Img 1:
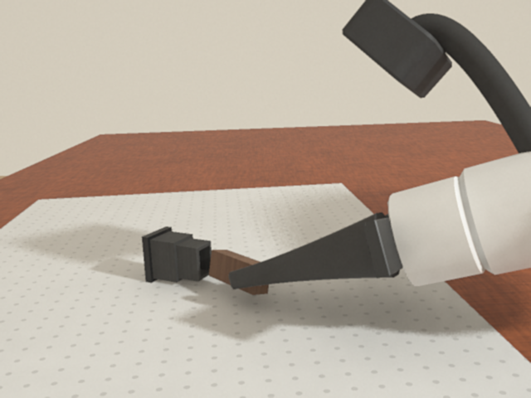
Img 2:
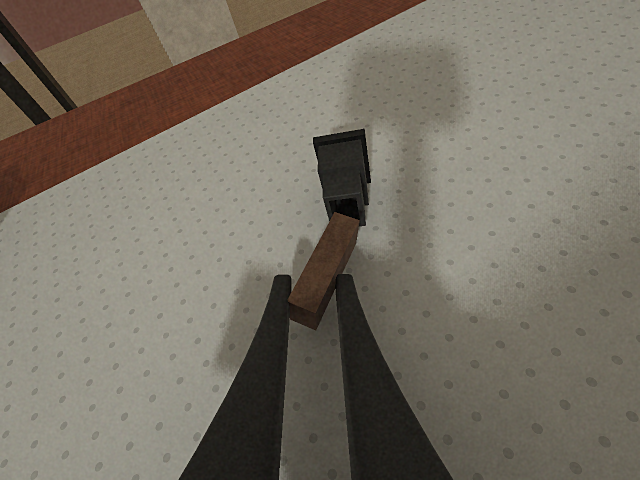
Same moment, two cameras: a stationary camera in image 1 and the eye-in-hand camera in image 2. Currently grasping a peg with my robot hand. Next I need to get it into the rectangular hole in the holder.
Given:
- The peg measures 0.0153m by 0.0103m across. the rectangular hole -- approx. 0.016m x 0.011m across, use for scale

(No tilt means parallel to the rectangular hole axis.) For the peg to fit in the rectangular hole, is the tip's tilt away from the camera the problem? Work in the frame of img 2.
No

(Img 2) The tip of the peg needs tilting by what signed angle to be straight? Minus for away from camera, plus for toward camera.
-2°

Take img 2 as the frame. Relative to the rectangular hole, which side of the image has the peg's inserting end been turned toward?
Right

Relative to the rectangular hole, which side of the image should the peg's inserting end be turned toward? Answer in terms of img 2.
Left

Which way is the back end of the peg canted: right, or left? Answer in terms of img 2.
It's canted left.

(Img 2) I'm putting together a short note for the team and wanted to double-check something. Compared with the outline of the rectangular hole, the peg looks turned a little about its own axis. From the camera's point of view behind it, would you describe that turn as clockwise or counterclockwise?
Clockwise
